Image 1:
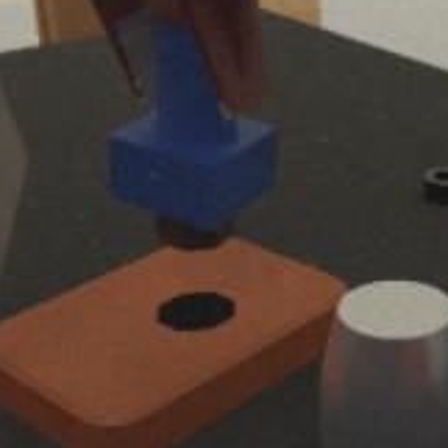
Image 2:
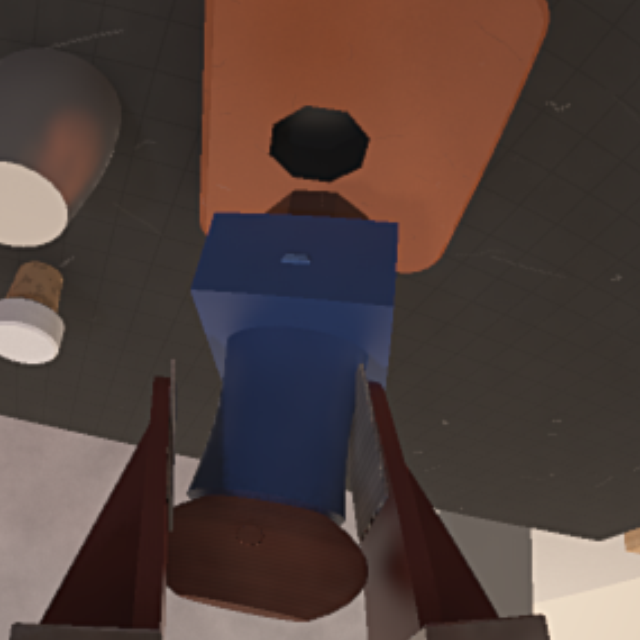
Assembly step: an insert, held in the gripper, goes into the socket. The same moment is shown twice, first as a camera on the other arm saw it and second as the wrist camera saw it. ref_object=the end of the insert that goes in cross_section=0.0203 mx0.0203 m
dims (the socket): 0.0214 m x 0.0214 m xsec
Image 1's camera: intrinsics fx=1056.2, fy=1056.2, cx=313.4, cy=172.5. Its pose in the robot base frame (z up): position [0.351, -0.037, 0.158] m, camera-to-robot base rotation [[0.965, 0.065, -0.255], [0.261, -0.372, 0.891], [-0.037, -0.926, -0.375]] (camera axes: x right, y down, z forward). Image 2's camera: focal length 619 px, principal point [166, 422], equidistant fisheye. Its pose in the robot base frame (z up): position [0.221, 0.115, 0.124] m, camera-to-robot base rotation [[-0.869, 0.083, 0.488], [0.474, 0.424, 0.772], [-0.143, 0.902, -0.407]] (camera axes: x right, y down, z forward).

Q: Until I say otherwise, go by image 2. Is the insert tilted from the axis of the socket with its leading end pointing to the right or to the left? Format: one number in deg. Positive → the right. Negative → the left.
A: 7
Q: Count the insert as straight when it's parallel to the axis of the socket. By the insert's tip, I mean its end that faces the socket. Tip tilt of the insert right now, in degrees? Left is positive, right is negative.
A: -7°
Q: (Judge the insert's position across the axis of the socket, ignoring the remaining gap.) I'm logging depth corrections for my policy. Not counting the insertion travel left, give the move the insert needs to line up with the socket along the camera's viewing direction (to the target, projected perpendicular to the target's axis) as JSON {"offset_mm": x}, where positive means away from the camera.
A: {"offset_mm": -1.7}
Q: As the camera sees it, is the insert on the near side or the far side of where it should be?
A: the far side
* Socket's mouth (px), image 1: [196, 310]
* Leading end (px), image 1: [194, 232]
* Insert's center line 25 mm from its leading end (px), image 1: [195, 148]
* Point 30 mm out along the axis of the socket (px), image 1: [187, 212]
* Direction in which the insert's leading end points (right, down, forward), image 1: [-0.06, 0.90, 0.44]
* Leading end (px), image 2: [318, 226]
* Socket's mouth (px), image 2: [318, 146]
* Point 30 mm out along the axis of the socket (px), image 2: [320, 245]
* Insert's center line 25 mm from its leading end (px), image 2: [301, 327]
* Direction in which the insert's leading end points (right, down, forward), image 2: [0.26, -0.89, 0.39]
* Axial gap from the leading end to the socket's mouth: 23.3 mm
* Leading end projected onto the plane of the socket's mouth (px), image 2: [317, 151]
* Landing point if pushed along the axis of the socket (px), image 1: [201, 308]
